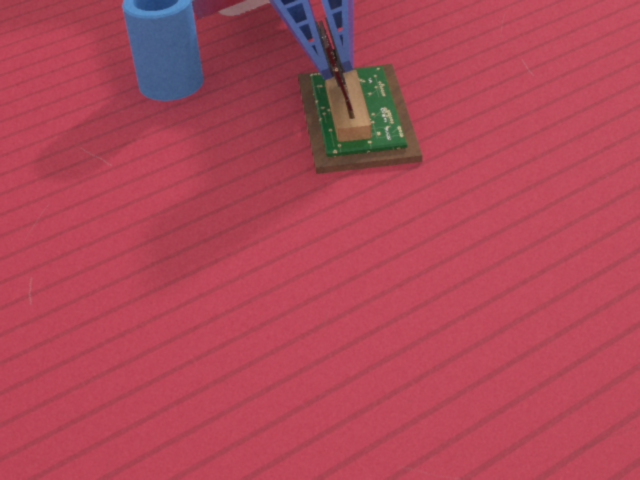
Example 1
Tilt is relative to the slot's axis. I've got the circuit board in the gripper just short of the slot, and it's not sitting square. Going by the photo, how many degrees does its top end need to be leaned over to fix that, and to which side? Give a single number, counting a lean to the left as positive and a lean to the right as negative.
-17°

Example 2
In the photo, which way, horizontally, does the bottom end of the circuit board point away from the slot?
Right

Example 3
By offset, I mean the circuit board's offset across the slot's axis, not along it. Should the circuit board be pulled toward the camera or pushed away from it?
pushed

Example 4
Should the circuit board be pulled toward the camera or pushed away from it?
pushed

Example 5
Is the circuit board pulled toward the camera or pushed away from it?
pulled

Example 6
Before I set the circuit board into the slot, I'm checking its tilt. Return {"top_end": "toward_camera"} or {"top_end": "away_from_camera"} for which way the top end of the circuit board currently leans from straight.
{"top_end": "away_from_camera"}
